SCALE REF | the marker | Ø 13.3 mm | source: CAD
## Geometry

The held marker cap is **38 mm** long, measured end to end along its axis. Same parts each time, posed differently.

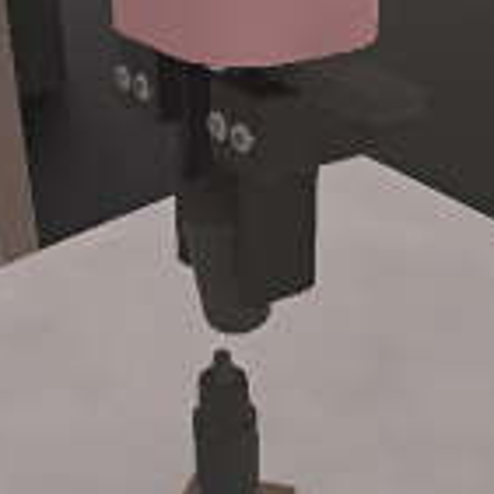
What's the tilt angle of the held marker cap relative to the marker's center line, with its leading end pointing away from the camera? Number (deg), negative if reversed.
19
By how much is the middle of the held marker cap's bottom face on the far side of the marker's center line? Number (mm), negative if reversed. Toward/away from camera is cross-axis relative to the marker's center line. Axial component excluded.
1.8
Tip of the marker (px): (221, 353)

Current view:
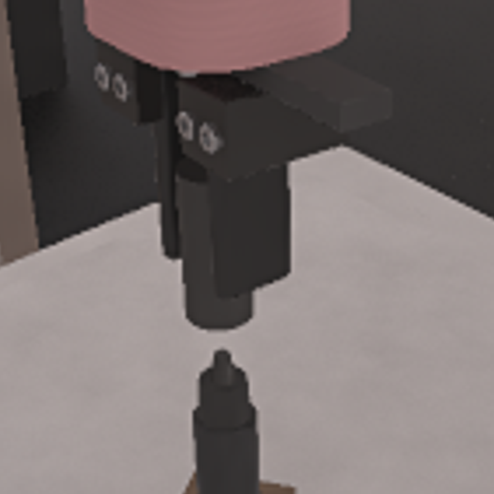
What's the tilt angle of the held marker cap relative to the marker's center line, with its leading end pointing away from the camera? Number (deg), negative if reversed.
0
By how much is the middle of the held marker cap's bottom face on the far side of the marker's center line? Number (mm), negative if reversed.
0.0
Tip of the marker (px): (221, 353)

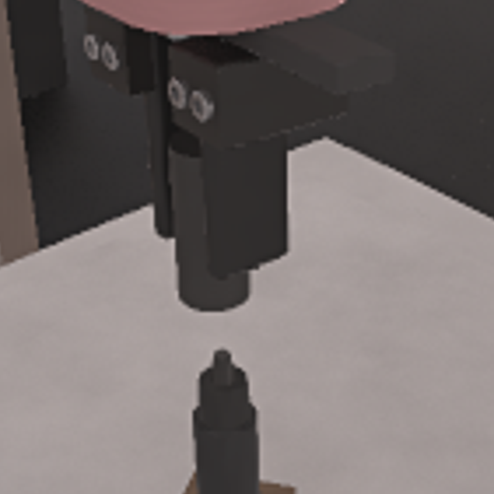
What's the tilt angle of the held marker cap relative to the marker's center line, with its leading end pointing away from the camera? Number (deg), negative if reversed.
0
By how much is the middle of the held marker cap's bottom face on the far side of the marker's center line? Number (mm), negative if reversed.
-7.4
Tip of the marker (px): (221, 353)

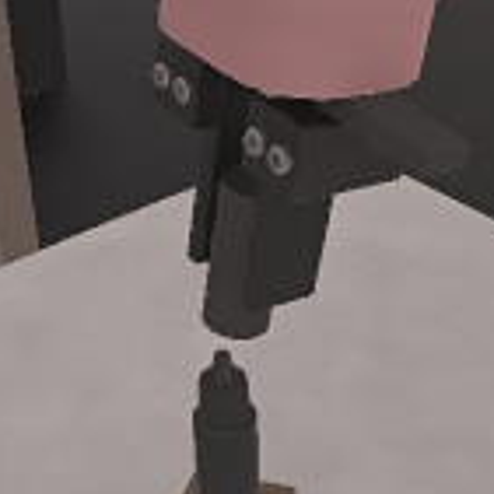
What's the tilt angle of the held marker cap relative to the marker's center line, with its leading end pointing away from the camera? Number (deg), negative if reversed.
2
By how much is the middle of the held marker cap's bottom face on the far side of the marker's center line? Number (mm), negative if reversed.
1.3
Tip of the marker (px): (221, 353)
